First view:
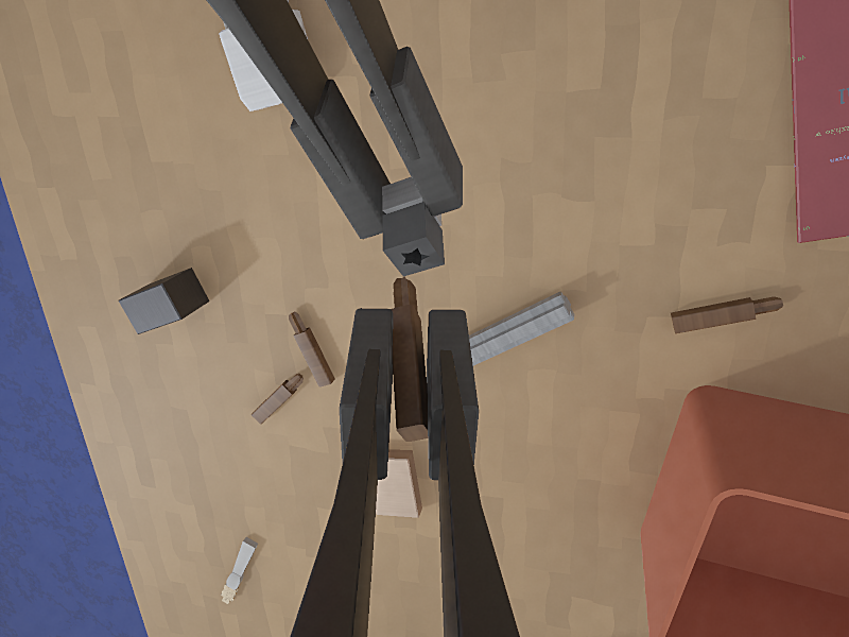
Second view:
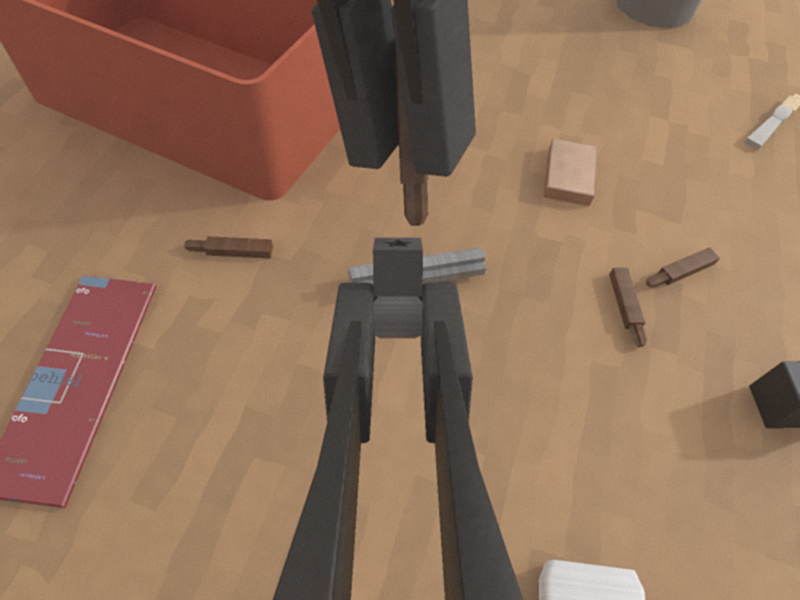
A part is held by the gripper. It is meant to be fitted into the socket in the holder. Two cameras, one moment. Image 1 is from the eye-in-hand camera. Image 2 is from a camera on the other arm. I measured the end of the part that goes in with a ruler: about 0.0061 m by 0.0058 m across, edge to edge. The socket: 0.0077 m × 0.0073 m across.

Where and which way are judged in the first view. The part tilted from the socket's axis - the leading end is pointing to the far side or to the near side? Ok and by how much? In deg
far side, 1°
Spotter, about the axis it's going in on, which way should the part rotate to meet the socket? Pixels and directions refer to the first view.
Counterclockwise
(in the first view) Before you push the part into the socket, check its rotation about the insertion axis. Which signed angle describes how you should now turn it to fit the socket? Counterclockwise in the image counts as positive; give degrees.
+7°
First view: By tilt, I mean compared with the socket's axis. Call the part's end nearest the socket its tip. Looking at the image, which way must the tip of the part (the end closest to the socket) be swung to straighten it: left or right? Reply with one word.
right
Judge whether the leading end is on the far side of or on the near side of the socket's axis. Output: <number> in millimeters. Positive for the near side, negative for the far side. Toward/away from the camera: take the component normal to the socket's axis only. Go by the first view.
-4.2
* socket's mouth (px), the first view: (414, 257)
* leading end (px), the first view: (402, 280)
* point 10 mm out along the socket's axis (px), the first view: (415, 289)
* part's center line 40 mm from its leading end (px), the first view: (413, 421)
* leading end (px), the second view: (416, 224)
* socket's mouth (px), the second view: (397, 243)
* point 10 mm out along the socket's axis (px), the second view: (397, 203)
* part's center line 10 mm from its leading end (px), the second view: (414, 185)
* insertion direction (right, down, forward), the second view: [0.00, 0.94, 0.34]
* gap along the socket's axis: 4.2 mm
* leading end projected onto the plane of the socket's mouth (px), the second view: (415, 240)
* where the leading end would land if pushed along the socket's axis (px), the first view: (402, 267)
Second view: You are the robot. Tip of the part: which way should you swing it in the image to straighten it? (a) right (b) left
b
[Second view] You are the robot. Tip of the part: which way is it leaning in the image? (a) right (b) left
a
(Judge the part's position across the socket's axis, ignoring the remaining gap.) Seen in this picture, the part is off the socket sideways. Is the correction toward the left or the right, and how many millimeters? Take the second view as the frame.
Toward the left, 4.6 mm
